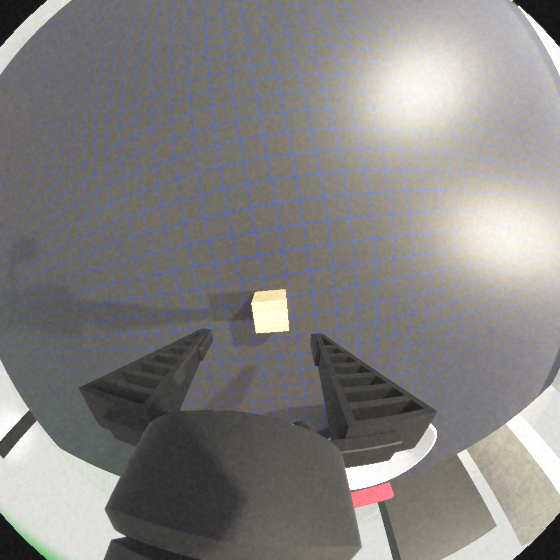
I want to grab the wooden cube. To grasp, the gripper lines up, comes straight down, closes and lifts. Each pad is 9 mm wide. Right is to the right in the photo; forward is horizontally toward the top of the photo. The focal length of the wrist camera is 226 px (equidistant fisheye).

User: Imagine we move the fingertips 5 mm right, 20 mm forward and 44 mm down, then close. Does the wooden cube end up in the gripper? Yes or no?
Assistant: No

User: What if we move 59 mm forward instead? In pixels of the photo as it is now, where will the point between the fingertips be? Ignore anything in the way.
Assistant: [258, 242]

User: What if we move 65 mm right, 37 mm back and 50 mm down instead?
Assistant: [338, 345]

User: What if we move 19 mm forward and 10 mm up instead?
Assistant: [258, 317]

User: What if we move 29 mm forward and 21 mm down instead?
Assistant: [262, 284]

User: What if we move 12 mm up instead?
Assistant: [259, 348]

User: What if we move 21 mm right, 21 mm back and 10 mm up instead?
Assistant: [294, 374]

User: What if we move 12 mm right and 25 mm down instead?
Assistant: [280, 321]
